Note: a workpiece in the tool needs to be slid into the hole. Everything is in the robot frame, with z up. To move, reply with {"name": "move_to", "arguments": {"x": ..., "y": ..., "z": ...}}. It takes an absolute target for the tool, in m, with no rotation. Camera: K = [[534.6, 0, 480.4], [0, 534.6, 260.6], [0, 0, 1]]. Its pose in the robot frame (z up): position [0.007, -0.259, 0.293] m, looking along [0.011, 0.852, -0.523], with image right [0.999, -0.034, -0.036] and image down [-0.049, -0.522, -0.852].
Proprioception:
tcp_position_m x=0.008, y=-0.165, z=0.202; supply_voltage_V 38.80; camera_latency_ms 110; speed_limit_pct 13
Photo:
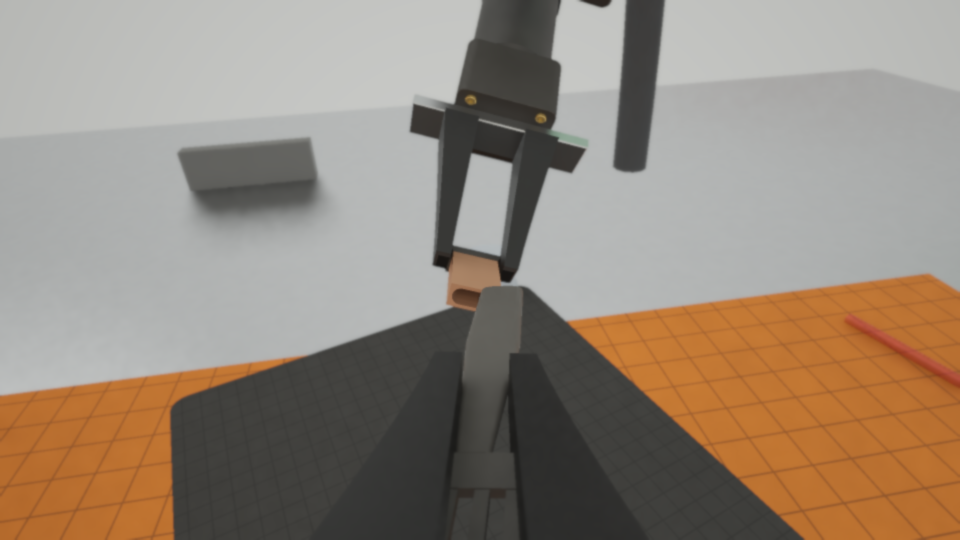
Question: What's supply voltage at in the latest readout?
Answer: 38.80 V
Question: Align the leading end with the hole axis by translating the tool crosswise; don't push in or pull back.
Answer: {"name": "move_to", "arguments": {"x": -0.003, "y": -0.166, "z": 0.198}}
